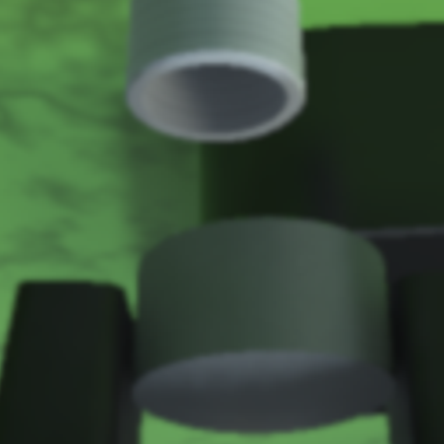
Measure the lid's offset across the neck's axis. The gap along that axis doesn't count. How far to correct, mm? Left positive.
4 mm
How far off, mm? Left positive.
-4 mm
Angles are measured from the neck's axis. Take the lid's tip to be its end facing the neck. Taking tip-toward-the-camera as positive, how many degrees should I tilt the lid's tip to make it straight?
5 degrees
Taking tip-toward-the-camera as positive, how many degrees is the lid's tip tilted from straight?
-5 degrees
